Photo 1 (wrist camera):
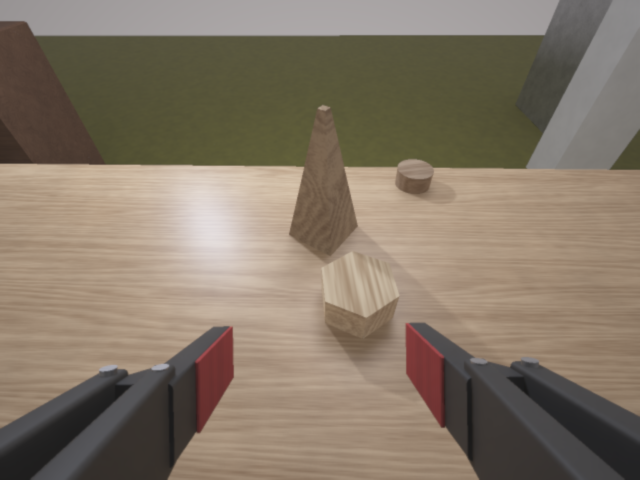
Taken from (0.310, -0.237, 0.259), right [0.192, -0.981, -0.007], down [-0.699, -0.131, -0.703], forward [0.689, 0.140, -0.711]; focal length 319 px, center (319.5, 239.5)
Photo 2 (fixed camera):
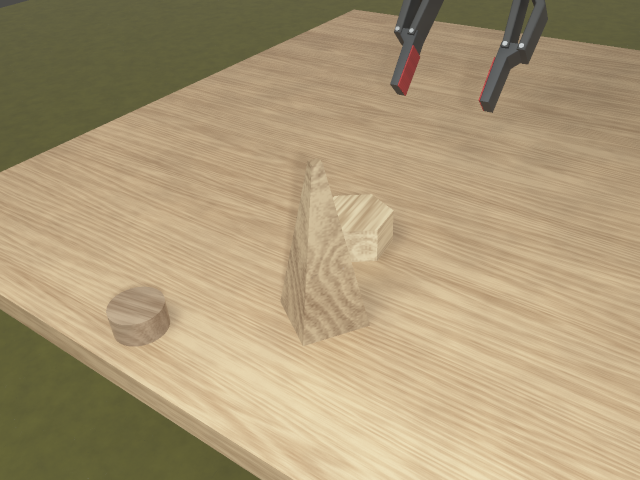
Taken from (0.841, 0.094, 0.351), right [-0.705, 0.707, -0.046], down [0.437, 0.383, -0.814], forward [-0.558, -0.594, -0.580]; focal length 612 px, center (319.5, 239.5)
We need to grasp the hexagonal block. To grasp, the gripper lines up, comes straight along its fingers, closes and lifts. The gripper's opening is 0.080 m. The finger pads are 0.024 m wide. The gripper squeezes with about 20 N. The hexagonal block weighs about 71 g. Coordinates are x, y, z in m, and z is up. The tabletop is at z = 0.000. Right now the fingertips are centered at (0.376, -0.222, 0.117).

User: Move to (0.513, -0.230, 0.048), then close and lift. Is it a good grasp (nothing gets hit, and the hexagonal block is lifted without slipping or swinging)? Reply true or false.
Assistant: false

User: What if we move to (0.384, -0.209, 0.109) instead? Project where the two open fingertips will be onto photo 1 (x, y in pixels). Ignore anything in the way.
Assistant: (217, 340) and (375, 337)

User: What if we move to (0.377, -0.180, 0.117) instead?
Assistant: (151, 334) and (316, 330)
